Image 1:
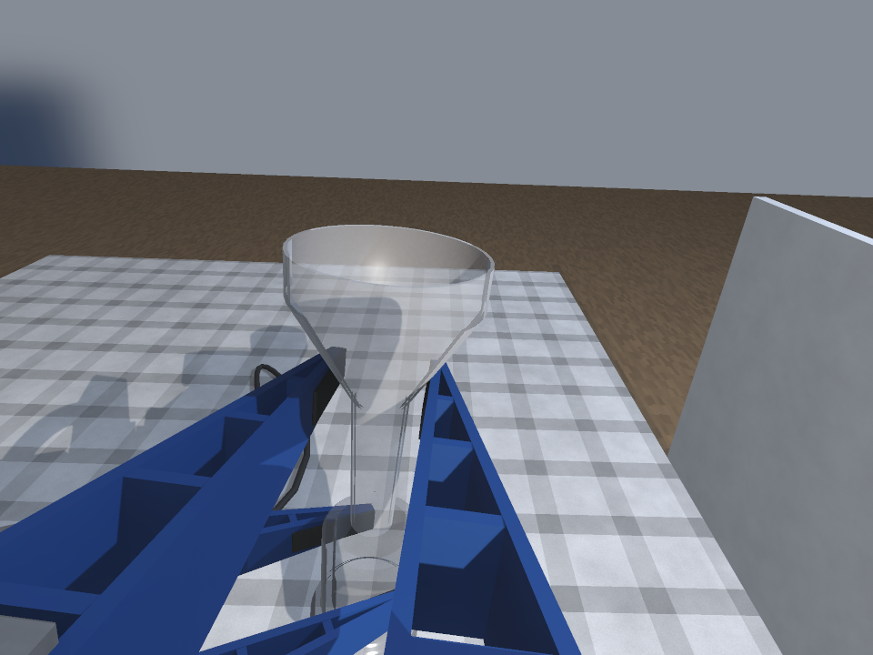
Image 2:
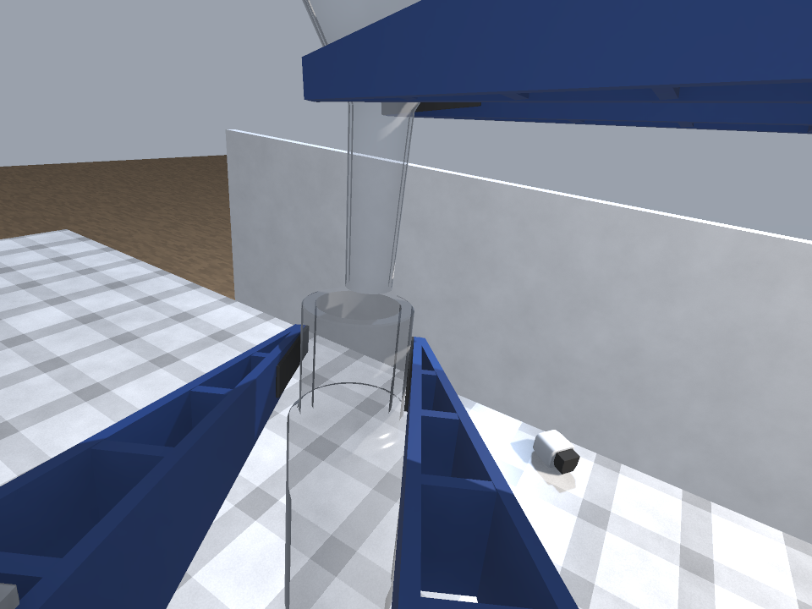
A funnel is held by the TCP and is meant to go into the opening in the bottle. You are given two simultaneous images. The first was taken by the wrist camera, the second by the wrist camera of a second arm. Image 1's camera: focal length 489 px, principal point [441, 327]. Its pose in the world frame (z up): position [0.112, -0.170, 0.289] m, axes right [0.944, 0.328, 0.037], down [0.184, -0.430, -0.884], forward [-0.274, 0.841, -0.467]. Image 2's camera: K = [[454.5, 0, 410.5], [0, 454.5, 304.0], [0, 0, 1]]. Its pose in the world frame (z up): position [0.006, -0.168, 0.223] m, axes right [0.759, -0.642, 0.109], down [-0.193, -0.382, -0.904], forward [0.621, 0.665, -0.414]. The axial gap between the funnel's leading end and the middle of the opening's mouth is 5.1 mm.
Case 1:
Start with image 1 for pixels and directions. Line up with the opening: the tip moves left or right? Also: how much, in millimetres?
0 mm
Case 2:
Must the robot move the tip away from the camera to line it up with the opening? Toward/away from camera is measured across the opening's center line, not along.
Yes
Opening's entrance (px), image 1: [372, 526]
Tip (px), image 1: [371, 520]
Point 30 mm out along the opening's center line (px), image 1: [378, 440]
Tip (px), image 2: [368, 286]
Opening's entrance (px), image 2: [358, 304]
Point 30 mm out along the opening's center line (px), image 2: [367, 178]
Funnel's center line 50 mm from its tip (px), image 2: [385, 53]
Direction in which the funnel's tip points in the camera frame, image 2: [-0.10, 0.94, 0.33]
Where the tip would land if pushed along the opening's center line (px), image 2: [367, 306]
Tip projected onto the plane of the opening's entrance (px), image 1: [370, 533]
